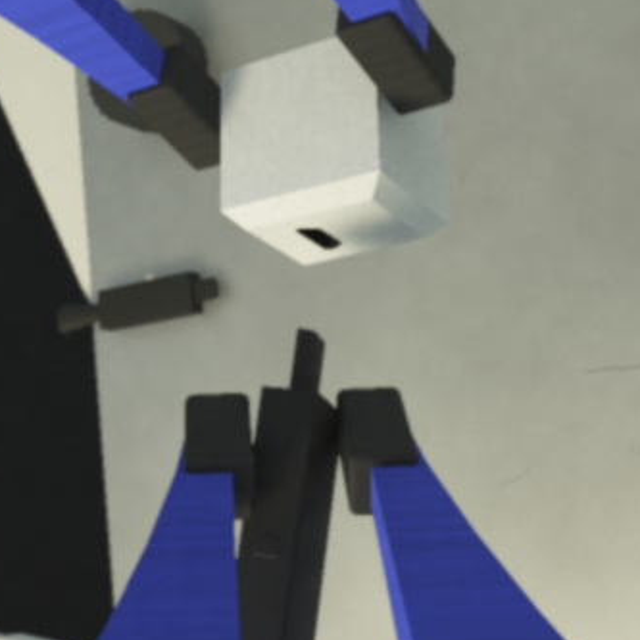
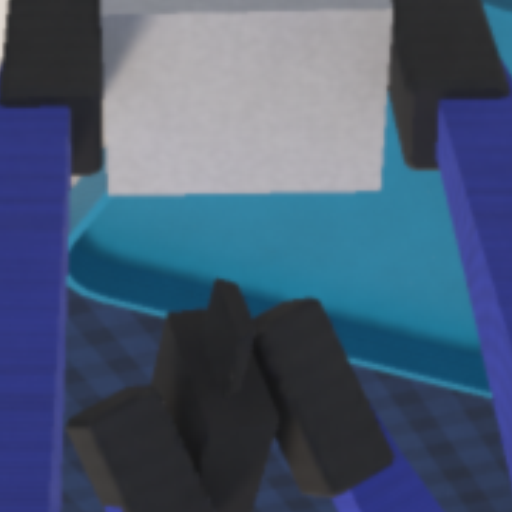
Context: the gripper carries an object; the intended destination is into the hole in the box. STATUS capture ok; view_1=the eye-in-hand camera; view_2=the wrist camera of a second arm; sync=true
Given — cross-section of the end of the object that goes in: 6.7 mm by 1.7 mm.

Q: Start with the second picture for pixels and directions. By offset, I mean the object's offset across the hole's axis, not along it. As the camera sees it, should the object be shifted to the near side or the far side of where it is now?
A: the far side
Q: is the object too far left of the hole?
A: no
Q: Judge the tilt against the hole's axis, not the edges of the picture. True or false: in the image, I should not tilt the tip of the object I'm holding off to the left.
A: False
